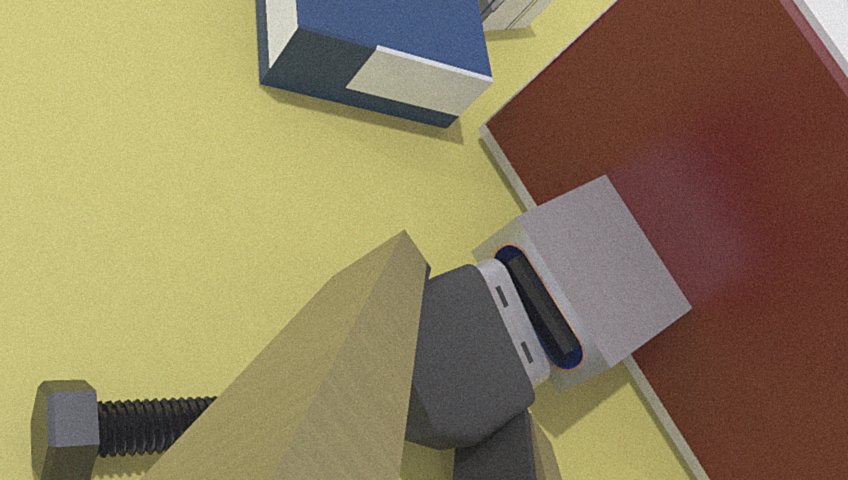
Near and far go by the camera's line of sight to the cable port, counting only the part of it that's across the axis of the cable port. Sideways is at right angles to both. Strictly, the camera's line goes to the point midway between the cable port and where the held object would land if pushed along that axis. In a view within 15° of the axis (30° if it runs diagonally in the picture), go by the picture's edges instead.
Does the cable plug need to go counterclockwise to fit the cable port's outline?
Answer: Yes

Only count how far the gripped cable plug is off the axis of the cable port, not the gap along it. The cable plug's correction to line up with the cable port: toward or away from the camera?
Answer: Toward
